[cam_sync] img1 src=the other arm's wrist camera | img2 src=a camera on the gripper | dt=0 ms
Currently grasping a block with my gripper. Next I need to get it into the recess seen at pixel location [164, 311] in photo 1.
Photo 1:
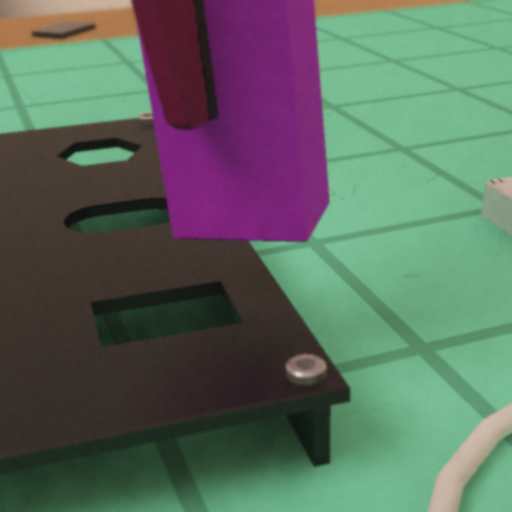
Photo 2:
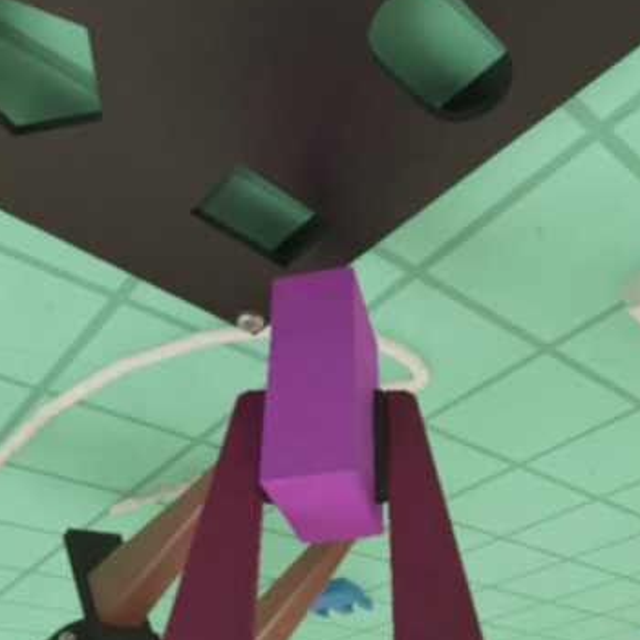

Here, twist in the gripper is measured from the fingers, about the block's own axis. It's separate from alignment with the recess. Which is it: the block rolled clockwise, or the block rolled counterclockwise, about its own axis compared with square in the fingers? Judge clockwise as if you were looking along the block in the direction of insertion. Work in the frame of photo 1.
Counterclockwise
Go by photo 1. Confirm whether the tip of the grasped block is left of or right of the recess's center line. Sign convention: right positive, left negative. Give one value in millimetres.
17.3
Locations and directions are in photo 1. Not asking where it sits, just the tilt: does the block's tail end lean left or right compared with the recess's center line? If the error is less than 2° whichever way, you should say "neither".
Left
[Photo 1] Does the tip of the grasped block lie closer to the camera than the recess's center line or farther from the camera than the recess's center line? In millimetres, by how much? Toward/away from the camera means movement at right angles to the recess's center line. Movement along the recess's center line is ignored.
3.8 mm farther
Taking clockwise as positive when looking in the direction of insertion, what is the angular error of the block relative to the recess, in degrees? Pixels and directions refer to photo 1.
33°
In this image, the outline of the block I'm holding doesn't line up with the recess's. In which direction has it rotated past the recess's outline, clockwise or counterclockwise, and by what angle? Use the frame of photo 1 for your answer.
Clockwise, 33°.
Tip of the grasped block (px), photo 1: (253, 223)
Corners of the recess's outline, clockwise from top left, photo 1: (90, 302), (220, 280), (243, 322), (101, 347)
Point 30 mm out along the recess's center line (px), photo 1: (149, 156)
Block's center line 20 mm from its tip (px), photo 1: (240, 115)
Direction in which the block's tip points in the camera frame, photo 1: [0.11, 0.88, 0.46]
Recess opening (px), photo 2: (263, 220)
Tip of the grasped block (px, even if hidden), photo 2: (328, 311)
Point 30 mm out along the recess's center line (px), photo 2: (260, 335)
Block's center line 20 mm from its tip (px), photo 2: (327, 385)
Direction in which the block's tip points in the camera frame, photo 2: [-0.02, -0.84, 0.54]
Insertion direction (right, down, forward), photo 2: [-0.05, -0.87, 0.49]
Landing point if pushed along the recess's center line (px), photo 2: (327, 258)
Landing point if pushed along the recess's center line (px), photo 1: (256, 295)
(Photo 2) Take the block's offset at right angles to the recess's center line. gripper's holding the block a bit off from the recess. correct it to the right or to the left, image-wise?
to the left
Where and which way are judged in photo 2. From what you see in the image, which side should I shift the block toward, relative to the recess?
The left
